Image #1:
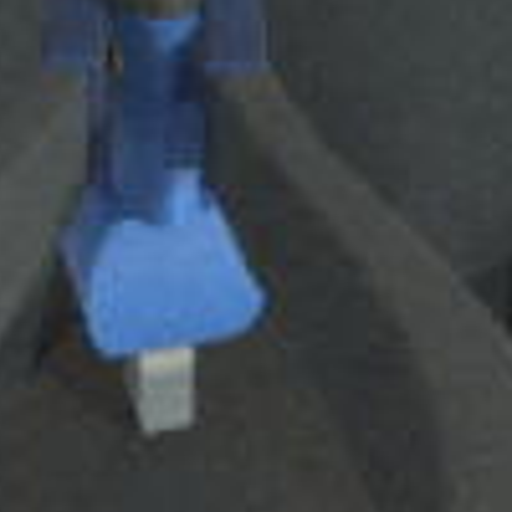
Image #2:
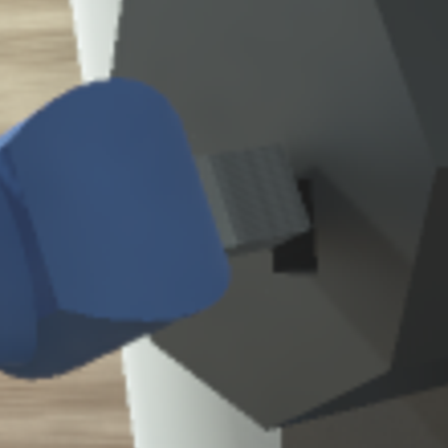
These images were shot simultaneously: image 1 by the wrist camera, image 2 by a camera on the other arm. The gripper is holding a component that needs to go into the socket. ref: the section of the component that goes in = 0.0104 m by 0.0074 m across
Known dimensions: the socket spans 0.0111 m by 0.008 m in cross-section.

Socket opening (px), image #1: (159, 398)
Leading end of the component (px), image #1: (158, 407)
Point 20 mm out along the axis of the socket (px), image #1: (162, 291)
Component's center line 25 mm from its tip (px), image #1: (156, 267)
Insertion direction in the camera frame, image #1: [-0.03, 0.91, 0.41]
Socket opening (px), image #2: (291, 227)
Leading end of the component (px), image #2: (278, 196)
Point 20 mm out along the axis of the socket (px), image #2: (153, 248)
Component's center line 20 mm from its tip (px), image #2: (142, 222)
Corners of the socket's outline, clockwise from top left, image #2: (266, 180), (311, 180), (318, 275), (273, 273)
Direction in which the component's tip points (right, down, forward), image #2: [0.71, -0.16, 0.68]
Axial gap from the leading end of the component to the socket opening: 1.5 mm
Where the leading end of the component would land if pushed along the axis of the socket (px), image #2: (288, 194)
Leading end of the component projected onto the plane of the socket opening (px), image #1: (158, 415)

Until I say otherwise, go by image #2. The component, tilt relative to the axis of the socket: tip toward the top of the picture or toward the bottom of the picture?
Up

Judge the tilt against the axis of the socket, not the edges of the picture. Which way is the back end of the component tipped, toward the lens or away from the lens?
Toward the lens

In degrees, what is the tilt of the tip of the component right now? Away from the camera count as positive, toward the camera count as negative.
+2°

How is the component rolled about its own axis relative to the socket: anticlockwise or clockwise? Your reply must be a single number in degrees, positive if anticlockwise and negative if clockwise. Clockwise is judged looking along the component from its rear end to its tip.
19

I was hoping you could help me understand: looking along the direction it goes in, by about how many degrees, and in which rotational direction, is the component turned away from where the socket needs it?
19° counterclockwise

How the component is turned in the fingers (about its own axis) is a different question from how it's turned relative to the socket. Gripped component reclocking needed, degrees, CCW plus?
-14°
